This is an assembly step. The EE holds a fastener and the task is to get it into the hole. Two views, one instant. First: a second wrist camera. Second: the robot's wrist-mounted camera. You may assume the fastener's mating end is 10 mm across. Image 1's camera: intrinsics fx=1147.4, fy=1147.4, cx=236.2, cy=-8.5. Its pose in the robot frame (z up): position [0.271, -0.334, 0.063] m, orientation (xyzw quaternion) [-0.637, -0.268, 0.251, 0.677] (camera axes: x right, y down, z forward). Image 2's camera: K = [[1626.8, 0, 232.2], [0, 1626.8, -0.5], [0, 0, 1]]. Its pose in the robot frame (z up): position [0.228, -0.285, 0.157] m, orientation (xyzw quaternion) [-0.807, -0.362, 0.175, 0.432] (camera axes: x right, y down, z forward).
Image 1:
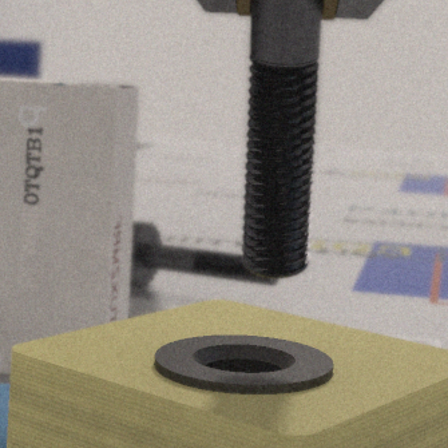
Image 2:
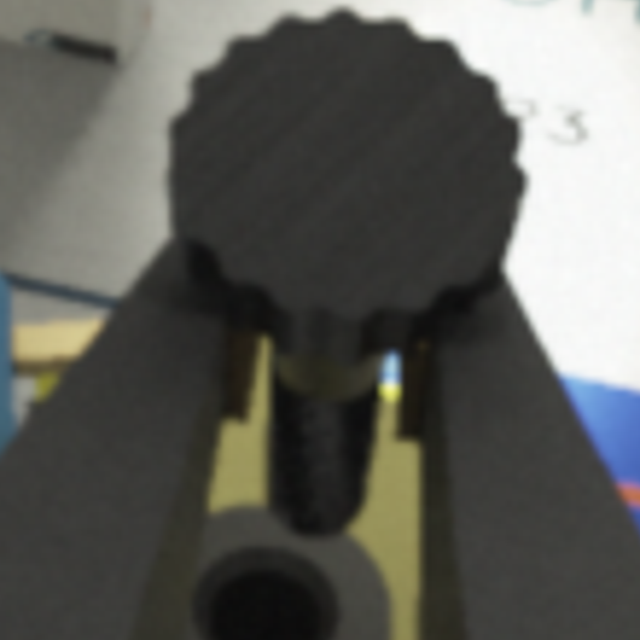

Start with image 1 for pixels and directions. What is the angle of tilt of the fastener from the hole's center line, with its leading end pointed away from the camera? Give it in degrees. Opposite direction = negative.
+18.3

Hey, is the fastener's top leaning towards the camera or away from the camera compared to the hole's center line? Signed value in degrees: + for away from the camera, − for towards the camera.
-18.3

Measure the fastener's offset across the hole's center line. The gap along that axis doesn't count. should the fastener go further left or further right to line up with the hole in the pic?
further left

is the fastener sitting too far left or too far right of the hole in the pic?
too far right

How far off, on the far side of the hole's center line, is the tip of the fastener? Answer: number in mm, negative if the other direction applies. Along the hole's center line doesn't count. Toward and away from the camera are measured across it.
+4.5
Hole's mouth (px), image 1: (244, 357)
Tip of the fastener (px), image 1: (275, 262)
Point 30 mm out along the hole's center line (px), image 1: (253, 142)
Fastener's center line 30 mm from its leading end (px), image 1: (284, 65)
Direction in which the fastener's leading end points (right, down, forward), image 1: [-0.03, 0.96, 0.27]
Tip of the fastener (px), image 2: (315, 490)
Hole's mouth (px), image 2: (265, 607)
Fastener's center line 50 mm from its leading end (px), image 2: (340, 229)
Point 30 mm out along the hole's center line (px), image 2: (280, 395)
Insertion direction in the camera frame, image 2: [-0.03, 0.82, 0.57]
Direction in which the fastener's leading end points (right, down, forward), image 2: [0.01, 0.61, 0.80]
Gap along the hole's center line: 12.5 mm
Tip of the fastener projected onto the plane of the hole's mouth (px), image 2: (308, 572)
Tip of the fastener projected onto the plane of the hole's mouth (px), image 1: (271, 350)
